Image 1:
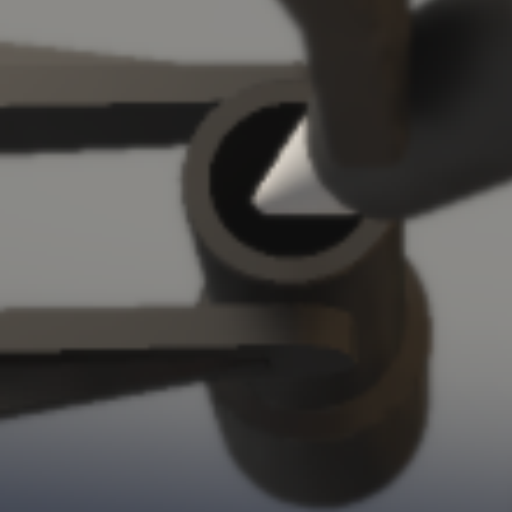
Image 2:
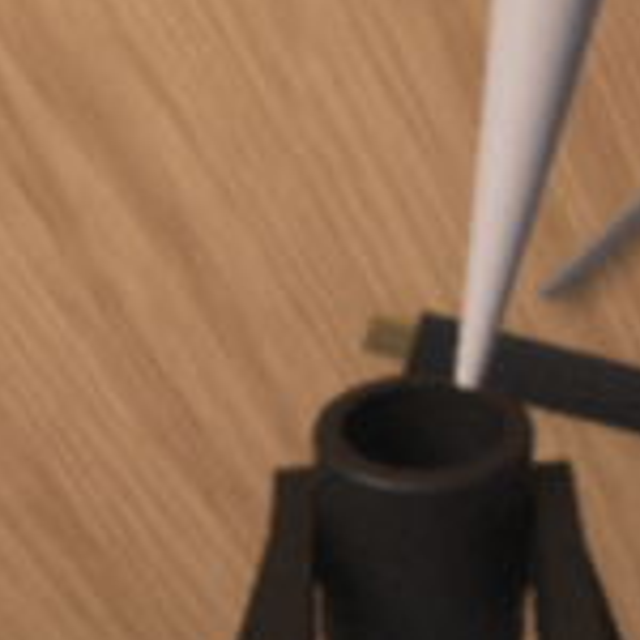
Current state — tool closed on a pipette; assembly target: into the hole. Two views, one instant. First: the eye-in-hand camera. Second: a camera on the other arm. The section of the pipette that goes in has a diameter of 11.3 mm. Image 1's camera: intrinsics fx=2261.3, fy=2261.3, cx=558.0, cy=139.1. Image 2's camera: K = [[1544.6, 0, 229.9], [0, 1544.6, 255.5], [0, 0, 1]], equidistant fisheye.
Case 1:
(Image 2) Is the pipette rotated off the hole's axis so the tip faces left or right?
left
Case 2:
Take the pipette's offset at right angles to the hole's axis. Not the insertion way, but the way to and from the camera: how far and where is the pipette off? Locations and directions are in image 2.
1.6 mm too close to the camera
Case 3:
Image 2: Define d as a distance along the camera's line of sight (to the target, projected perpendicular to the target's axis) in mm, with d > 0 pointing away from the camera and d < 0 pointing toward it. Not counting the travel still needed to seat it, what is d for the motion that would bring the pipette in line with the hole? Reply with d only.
1.6
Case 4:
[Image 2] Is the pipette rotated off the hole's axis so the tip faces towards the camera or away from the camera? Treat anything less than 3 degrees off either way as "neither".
towards
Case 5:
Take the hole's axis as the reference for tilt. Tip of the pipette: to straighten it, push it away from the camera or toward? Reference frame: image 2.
Away
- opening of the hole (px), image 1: (292, 179)
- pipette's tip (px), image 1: (266, 200)
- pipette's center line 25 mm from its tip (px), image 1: (328, 167)
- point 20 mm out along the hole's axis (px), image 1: (280, 97)
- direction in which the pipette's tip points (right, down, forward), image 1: [-0.32, 0.13, 0.94]
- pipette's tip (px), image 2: (468, 384)
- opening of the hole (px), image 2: (423, 425)
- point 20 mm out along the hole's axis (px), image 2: (421, 224)
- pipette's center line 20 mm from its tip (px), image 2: (514, 162)
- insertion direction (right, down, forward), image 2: [0.07, 0.91, 0.42]
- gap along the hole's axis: 0.53 cm
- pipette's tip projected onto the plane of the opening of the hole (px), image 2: (467, 434)
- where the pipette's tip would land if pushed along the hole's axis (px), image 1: (270, 219)
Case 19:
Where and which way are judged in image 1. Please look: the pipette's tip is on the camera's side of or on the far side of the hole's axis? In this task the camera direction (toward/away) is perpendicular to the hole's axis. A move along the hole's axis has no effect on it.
camera's side
